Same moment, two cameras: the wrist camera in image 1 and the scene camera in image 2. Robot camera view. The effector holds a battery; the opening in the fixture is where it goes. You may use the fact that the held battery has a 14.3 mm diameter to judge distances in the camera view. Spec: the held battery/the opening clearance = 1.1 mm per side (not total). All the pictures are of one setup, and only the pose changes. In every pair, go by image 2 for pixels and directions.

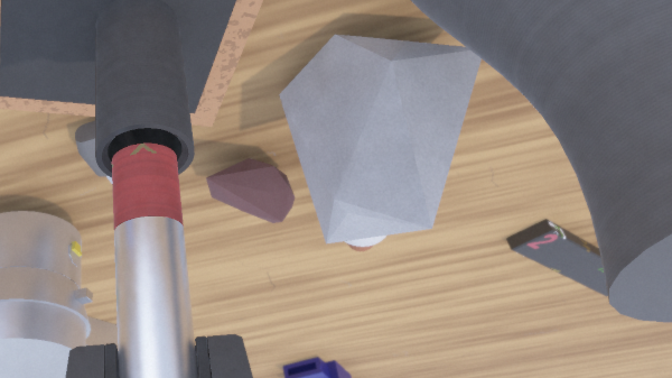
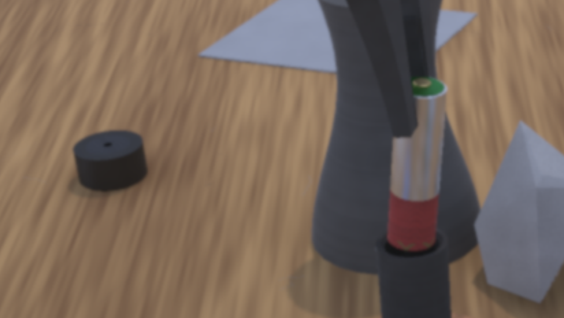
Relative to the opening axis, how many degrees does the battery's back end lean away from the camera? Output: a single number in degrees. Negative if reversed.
-2

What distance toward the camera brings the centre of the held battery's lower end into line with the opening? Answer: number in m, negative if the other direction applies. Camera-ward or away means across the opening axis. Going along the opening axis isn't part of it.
-0.0002
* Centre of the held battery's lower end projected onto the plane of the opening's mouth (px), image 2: [411, 242]

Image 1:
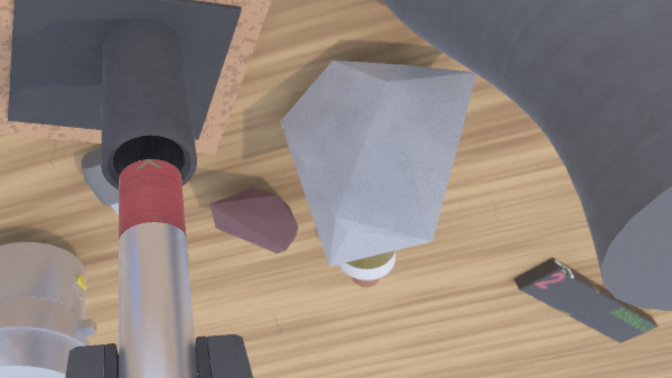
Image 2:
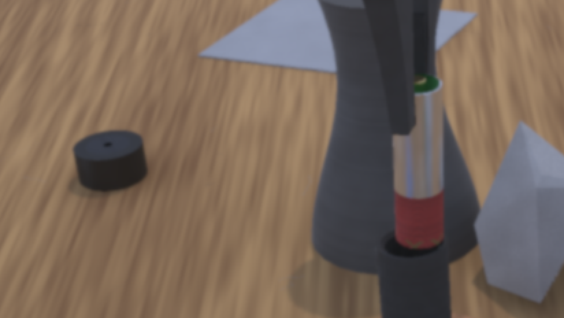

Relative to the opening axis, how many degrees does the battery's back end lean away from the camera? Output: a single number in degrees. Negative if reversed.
-2

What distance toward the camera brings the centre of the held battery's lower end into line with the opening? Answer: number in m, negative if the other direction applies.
-0.0007
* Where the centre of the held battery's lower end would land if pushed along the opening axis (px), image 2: [420, 242]

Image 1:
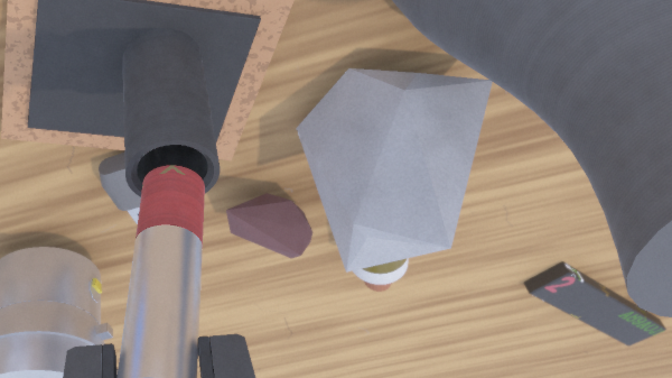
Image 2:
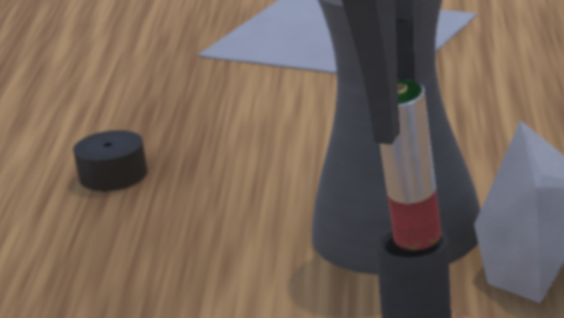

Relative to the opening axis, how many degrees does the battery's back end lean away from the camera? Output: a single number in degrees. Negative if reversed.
-7

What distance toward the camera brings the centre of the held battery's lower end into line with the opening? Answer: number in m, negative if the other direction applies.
-0.0005
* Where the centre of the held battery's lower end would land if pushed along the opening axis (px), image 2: [418, 242]
